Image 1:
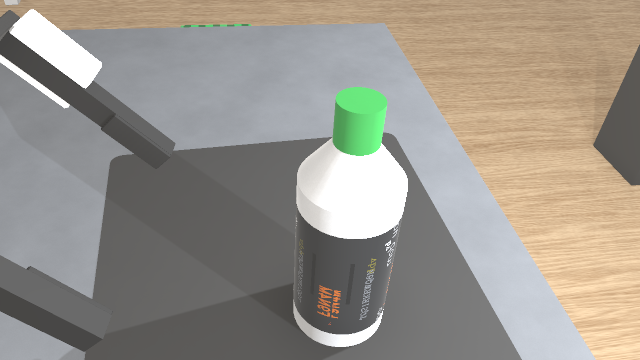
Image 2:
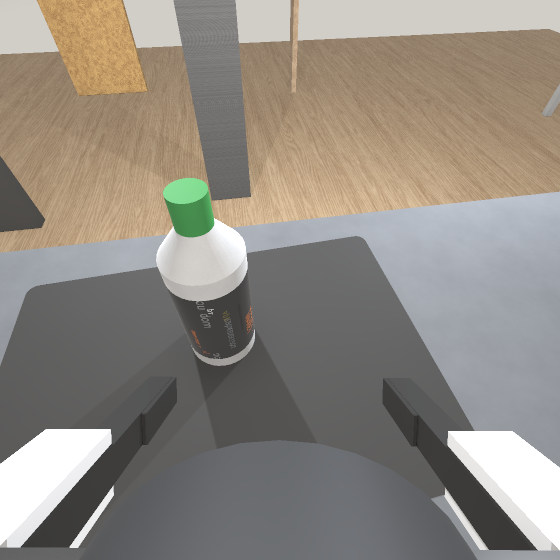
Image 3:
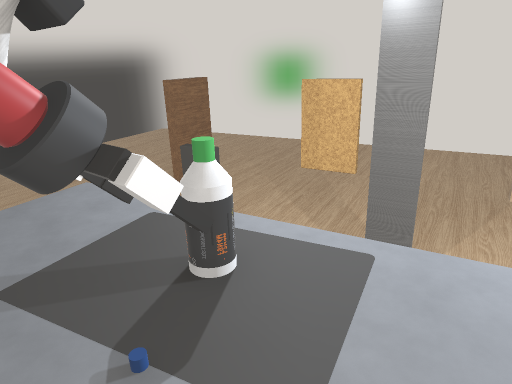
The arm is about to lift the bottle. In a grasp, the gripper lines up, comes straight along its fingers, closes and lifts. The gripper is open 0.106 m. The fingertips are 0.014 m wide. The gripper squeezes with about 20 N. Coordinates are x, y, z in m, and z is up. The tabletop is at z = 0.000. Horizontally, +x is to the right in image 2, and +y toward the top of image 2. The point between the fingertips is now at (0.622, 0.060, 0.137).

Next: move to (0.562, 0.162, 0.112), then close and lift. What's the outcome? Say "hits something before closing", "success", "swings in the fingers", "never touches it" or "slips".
success

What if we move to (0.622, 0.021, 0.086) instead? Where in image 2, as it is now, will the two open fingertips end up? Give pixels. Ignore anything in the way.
(185, 491) and (373, 492)

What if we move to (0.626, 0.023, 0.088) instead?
(192, 487) and (381, 488)

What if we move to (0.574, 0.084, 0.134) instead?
(103, 349) and (288, 350)

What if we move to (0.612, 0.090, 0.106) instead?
(183, 362) and (346, 363)

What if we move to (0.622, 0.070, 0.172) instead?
(163, 337) and (396, 338)

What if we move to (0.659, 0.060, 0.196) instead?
(236, 330) and (518, 331)

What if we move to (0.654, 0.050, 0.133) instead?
(237, 410) and (446, 411)
